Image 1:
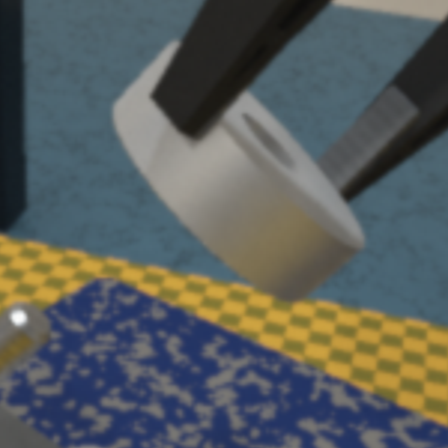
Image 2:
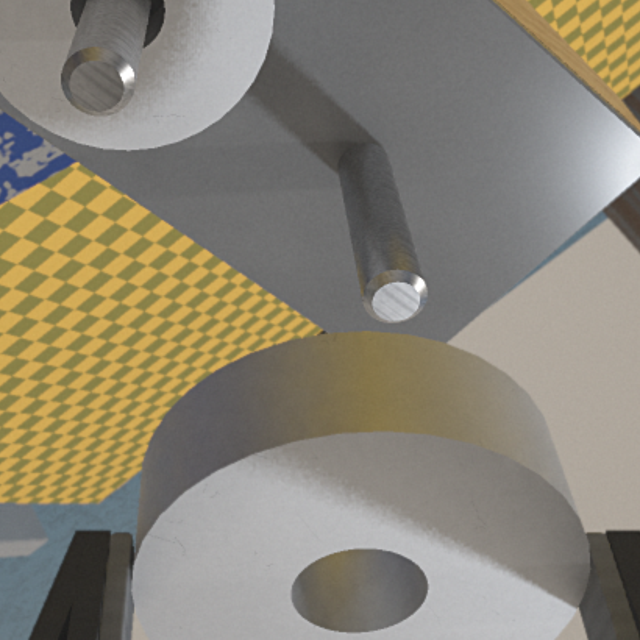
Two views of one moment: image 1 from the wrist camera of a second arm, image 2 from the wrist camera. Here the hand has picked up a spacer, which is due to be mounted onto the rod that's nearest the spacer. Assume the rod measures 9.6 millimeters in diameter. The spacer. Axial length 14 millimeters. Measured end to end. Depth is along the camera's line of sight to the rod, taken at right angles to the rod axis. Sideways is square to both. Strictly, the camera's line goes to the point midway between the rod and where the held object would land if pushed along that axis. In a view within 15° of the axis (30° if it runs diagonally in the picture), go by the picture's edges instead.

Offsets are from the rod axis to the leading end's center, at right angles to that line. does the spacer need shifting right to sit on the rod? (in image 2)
yes
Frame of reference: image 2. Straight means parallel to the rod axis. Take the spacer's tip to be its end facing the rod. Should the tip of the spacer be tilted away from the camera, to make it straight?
Yes
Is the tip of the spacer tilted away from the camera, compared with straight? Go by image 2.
No
